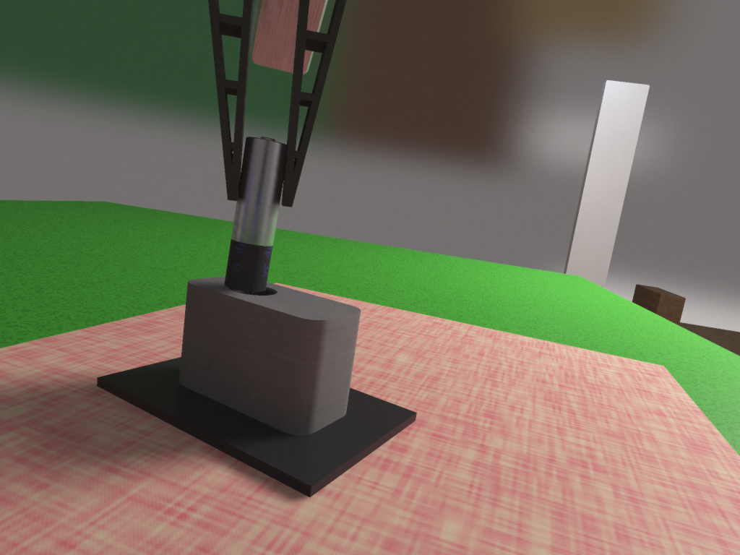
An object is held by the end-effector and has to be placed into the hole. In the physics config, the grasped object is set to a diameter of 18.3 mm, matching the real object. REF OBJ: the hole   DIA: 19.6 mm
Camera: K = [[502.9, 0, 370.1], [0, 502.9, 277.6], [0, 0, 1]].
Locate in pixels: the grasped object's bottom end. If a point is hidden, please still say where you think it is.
x=245, y=287
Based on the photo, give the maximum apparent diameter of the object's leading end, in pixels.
42 px
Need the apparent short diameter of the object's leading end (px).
8 px
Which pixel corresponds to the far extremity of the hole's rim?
x=253, y=285
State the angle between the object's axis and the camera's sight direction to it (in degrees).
78 degrees
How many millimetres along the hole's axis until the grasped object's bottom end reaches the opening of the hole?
0.5 mm
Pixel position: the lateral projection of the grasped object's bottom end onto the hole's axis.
x=253, y=288
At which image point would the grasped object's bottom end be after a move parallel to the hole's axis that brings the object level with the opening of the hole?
x=244, y=288
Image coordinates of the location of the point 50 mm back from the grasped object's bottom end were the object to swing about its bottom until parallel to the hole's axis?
x=257, y=175
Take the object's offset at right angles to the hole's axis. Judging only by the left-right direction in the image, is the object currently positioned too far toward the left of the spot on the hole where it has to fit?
Yes
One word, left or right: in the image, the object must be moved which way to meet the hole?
right
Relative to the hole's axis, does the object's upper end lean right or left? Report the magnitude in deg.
Right, 3 degrees
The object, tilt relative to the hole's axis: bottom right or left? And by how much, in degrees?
Left, 3 degrees
